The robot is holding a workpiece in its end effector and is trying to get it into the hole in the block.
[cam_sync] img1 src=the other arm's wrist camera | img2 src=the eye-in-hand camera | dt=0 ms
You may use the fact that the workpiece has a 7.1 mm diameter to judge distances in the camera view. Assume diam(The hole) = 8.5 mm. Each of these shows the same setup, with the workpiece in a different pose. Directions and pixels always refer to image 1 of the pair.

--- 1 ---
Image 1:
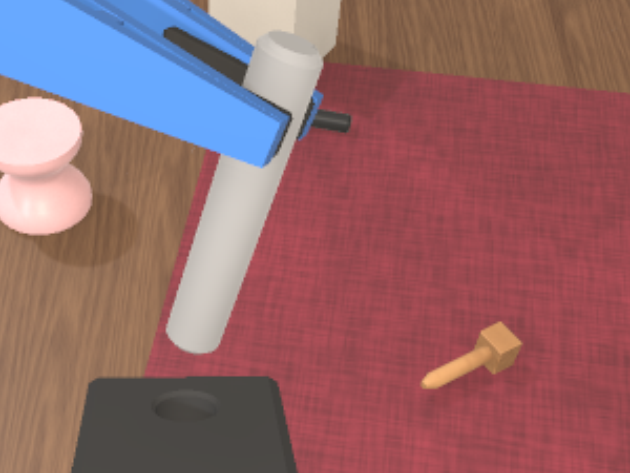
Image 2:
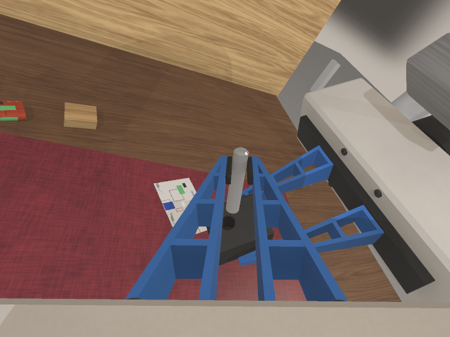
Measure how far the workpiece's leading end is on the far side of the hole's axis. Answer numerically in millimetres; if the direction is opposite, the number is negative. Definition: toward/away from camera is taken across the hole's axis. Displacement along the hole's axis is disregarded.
-3.3

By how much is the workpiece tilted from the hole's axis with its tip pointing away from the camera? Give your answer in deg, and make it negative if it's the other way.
+14

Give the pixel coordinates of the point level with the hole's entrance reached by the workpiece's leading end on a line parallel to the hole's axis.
(191, 416)

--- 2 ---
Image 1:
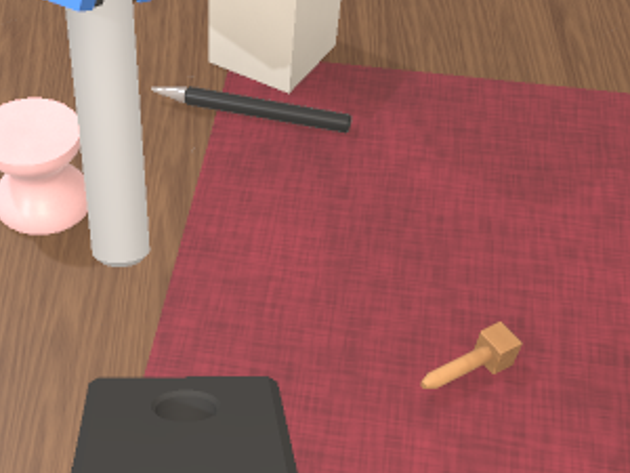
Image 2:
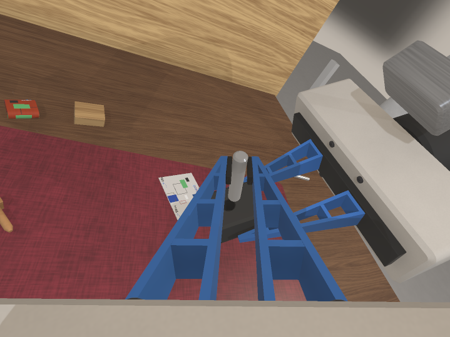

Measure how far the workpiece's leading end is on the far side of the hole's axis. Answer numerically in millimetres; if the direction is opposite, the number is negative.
-1.1

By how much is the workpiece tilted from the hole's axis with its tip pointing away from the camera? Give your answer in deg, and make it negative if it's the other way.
+5

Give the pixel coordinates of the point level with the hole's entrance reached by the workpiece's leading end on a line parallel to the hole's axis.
(128, 410)

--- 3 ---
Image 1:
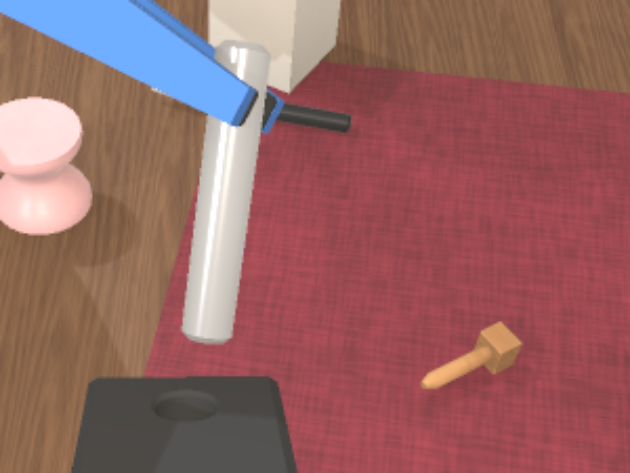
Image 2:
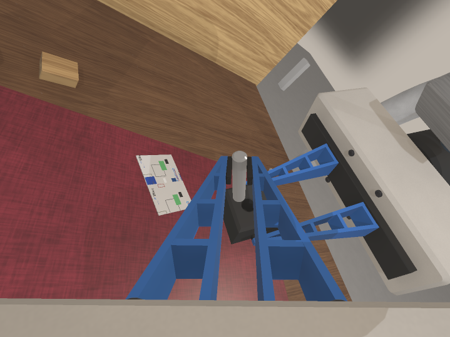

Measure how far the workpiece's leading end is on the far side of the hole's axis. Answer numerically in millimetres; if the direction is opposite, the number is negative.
+6.9

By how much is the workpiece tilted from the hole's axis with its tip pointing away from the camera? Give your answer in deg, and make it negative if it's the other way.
-11

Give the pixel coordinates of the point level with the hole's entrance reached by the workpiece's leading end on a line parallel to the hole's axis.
(205, 384)

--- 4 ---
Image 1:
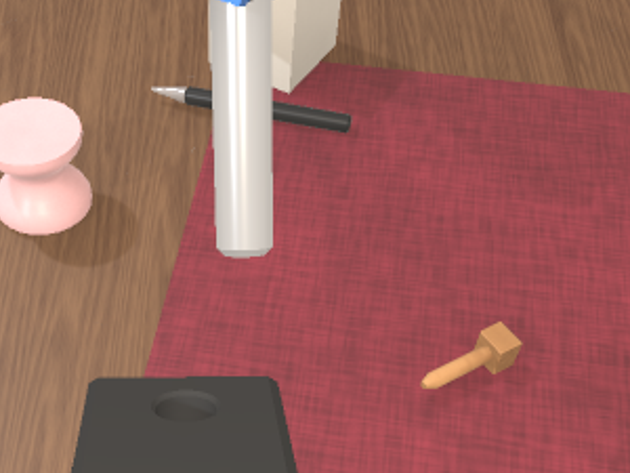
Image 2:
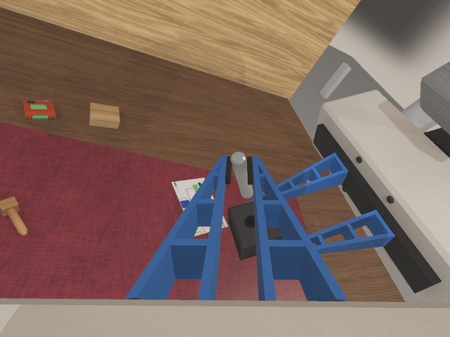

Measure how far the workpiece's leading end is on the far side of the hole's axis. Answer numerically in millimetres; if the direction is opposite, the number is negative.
+0.5

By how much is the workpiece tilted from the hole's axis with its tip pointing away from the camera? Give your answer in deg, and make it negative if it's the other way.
-10

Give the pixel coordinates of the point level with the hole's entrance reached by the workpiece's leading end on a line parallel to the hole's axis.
(240, 404)
